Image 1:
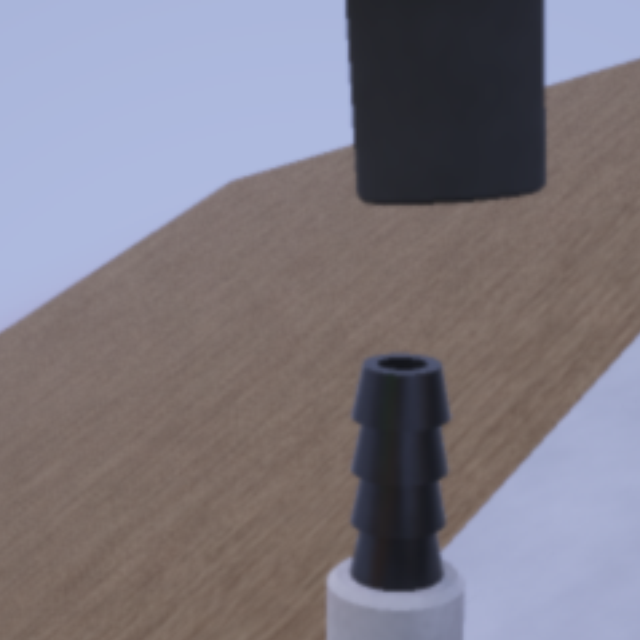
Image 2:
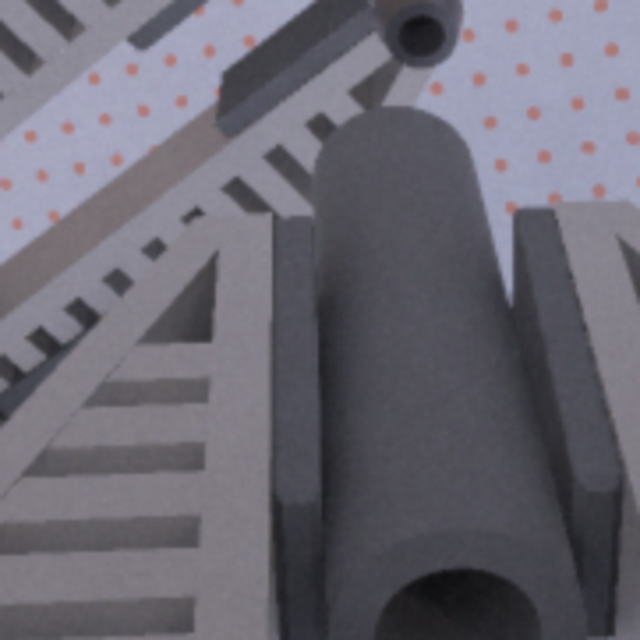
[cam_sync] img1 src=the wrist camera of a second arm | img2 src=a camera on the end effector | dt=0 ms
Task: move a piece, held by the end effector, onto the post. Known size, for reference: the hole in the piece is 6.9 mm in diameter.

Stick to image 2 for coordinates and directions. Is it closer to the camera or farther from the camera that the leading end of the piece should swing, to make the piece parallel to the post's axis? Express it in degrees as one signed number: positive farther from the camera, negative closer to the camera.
-6

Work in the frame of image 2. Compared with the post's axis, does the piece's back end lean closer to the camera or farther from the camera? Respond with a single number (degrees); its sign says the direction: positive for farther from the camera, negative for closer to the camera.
-6

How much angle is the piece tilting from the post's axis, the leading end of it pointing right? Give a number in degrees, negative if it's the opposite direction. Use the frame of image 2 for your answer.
-1

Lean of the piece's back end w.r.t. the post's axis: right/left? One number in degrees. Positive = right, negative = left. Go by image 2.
1
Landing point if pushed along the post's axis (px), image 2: (384, 101)
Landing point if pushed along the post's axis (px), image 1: (443, 386)
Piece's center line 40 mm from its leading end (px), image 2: (446, 558)
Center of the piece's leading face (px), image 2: (393, 180)
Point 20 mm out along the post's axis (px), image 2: (445, 181)
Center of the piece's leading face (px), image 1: (451, 195)

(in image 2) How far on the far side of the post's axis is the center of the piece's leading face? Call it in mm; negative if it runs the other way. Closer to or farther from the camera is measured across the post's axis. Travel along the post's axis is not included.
4.6

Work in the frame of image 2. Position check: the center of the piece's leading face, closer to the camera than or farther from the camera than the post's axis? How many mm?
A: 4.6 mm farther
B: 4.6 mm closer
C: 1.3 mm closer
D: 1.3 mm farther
A
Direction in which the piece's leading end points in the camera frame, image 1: [0.07, 0.92, 0.39]
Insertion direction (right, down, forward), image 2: [-0.03, -0.47, 0.88]

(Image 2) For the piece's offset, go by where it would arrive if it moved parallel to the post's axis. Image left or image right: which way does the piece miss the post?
Image left
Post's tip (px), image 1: (402, 363)
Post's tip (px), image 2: (421, 36)
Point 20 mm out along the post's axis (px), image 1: (411, 18)

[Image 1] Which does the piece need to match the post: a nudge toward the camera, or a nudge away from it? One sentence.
It needs a nudge away from the camera.

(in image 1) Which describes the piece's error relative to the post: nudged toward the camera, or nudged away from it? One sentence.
It's nudged toward the camera.
